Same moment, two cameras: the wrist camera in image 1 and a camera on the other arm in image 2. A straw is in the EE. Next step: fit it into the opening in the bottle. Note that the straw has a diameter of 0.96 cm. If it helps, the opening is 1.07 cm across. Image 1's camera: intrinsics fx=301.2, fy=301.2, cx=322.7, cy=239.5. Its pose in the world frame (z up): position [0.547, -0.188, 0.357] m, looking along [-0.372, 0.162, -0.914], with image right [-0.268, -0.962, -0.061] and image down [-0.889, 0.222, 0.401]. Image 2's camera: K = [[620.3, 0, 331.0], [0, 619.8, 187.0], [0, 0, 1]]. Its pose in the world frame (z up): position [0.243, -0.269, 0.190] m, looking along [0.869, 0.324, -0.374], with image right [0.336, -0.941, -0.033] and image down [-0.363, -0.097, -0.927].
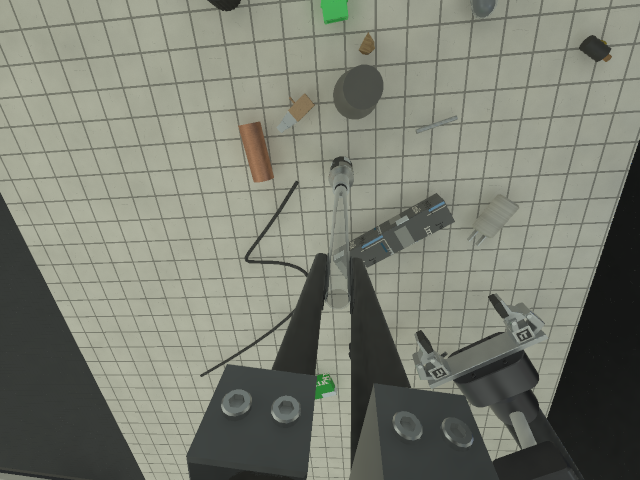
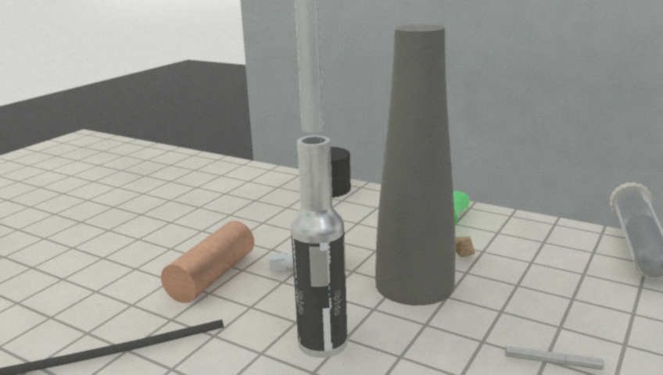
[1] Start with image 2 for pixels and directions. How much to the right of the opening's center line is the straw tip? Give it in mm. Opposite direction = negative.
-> -0.1
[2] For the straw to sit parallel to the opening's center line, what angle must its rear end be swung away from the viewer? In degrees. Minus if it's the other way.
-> 0
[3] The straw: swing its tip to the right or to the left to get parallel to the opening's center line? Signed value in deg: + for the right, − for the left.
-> 0
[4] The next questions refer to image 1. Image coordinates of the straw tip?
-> (340, 191)
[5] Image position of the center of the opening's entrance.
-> (341, 189)
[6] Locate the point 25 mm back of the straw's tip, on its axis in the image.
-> (340, 199)
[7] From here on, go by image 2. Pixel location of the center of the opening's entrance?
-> (313, 140)
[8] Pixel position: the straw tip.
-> (312, 129)
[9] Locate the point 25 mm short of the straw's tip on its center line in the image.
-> (310, 72)
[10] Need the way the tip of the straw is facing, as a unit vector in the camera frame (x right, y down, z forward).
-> [0.03, 0.93, 0.37]
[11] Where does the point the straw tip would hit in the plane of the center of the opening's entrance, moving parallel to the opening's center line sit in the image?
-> (313, 140)
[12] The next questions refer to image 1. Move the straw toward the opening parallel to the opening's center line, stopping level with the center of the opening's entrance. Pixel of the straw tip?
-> (340, 189)
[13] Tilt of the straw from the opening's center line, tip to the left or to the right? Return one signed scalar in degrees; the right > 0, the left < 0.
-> 0
